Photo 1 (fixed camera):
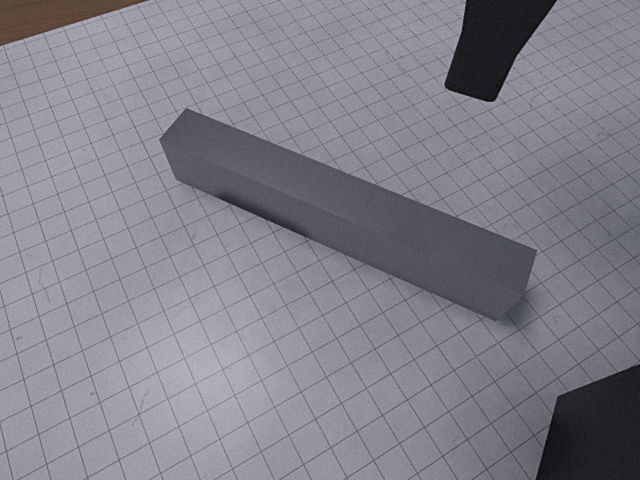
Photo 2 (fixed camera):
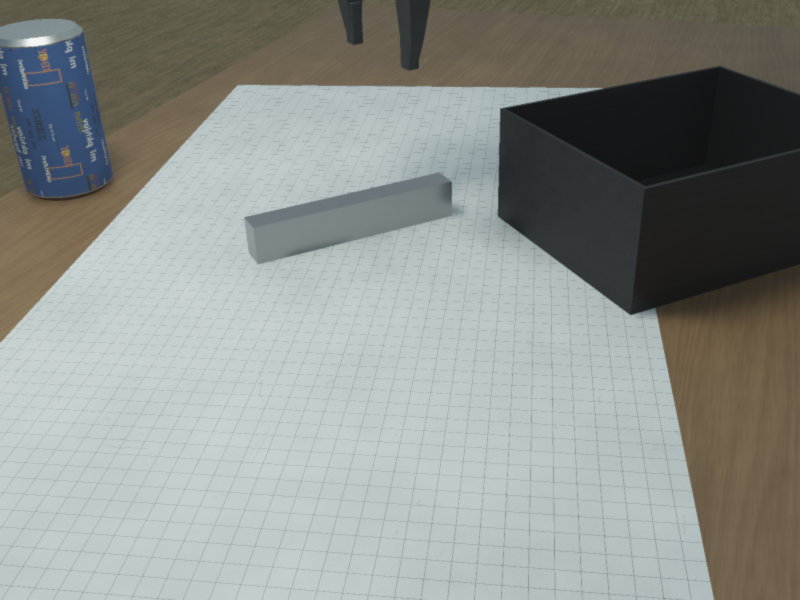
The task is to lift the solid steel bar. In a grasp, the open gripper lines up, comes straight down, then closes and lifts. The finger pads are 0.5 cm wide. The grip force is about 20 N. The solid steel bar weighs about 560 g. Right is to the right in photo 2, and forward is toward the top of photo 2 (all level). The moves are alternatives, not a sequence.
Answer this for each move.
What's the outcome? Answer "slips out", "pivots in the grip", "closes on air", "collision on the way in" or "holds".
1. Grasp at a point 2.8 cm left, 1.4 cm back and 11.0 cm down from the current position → holds
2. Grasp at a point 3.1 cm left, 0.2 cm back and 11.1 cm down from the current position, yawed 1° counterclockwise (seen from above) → holds
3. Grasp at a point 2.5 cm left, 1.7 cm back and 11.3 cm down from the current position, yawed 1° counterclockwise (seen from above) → holds
